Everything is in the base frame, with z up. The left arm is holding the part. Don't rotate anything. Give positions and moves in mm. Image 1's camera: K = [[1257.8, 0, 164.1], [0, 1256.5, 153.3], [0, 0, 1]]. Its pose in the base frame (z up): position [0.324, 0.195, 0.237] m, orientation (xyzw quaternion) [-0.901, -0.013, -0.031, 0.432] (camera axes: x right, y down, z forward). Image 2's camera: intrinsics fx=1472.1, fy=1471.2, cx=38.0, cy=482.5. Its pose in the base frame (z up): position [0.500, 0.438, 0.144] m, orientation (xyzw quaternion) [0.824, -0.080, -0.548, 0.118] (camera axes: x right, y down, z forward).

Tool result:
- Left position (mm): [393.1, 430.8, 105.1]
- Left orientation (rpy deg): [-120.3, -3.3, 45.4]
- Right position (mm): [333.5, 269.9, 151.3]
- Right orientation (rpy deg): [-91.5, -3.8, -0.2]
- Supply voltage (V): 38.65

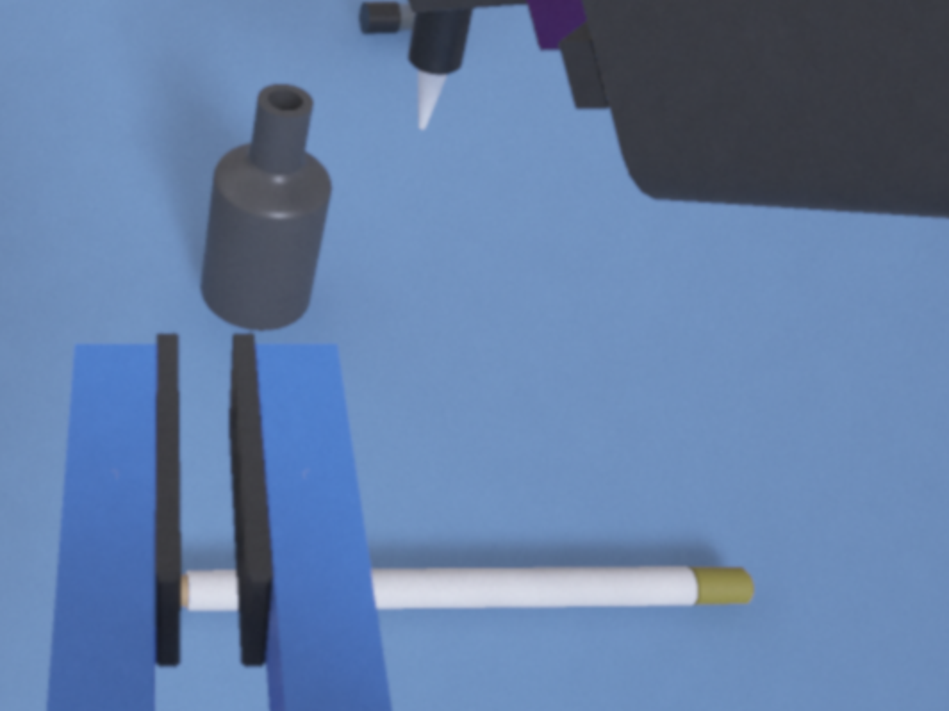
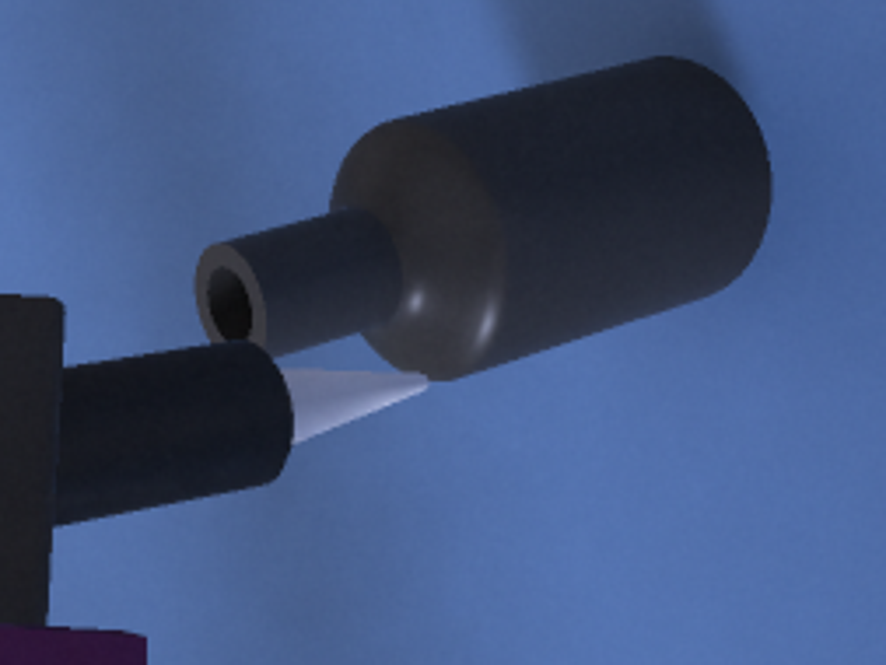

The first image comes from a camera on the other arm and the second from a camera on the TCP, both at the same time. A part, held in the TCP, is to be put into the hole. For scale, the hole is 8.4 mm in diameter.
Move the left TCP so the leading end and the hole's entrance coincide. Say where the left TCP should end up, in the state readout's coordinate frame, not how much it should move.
[362.4, 440.8, 103.6]
